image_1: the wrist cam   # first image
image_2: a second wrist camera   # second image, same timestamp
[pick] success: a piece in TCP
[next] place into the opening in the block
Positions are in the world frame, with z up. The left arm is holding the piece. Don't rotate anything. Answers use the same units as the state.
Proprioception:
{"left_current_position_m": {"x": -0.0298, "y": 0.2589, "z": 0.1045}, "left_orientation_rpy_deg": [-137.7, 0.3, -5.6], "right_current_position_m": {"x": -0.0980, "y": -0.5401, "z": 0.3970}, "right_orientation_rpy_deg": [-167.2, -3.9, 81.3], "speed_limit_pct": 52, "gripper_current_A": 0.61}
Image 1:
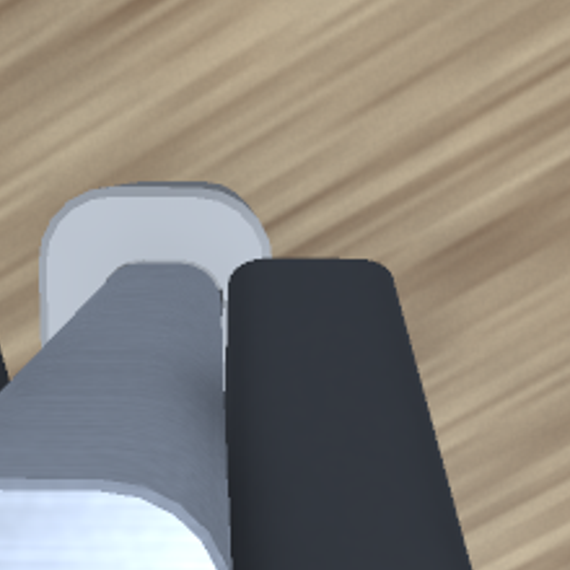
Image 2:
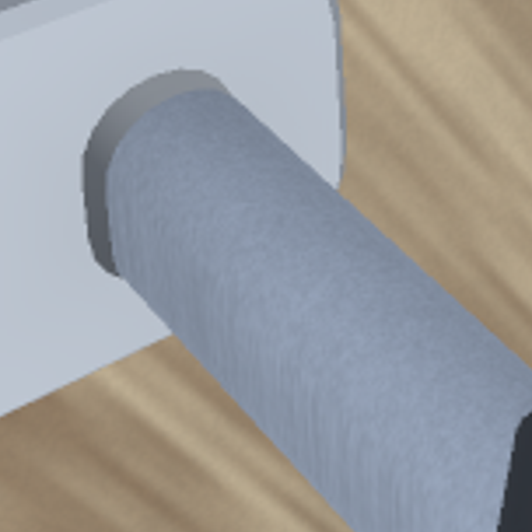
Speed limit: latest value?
52%
